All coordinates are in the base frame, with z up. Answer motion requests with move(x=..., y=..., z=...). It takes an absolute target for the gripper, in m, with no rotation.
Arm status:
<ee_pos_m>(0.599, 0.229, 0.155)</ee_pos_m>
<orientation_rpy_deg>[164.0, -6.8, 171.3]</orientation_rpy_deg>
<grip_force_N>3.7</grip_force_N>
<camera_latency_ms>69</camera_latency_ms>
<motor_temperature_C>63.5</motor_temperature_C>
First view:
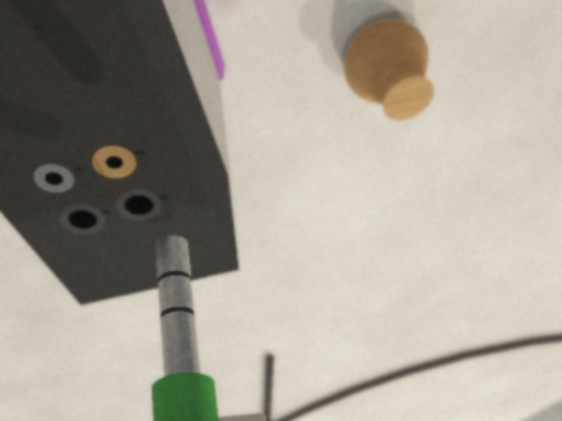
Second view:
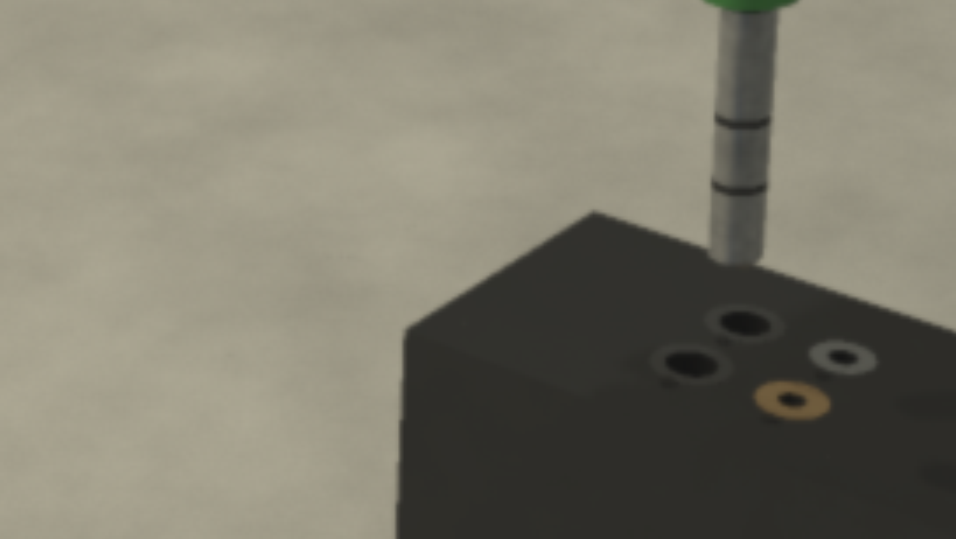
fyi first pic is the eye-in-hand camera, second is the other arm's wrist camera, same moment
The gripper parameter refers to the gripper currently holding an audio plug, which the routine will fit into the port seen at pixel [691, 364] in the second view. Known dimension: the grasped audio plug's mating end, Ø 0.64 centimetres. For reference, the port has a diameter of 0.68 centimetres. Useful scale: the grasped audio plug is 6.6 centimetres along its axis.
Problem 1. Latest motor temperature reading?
63.5 C
